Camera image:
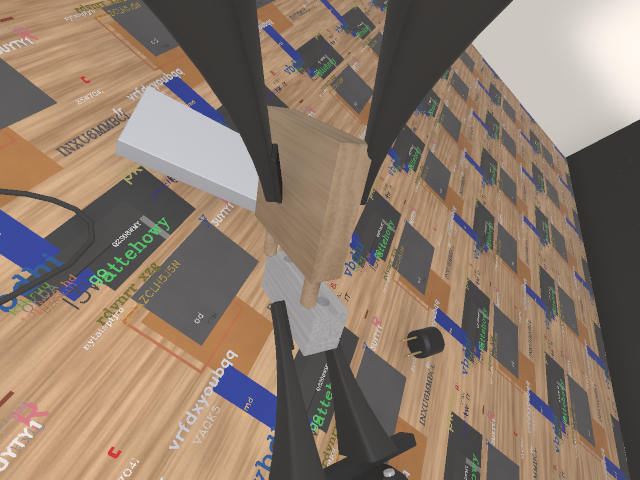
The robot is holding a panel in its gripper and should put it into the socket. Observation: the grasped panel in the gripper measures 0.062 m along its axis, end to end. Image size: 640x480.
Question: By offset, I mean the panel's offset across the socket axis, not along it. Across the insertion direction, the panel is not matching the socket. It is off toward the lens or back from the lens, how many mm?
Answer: Toward the lens, 26.0 mm.

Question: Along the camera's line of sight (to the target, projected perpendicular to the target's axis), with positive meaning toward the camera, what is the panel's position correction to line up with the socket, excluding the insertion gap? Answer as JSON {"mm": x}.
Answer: {"mm": -26.0}

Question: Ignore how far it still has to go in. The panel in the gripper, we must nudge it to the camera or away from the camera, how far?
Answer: Away from the camera, 26.0 mm.

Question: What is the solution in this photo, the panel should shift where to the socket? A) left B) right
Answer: B

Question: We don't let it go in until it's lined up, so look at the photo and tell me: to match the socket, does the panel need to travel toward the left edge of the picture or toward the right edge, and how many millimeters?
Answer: Toward the right edge, 8.2 mm

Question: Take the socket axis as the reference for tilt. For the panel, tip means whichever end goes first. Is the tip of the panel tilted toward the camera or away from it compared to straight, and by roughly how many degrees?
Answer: Away from the camera, 2°

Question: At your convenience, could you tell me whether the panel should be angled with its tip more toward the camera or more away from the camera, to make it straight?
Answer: Toward

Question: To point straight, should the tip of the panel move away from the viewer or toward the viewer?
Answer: toward

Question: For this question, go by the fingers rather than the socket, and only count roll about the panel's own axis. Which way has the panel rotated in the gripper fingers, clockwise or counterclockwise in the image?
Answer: Counterclockwise

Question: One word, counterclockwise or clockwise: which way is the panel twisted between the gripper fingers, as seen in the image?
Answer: counterclockwise

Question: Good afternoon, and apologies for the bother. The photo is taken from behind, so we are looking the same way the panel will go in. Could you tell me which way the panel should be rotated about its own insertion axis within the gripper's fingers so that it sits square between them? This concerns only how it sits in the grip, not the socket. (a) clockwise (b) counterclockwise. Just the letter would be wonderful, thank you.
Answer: a

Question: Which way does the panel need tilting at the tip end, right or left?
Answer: Left
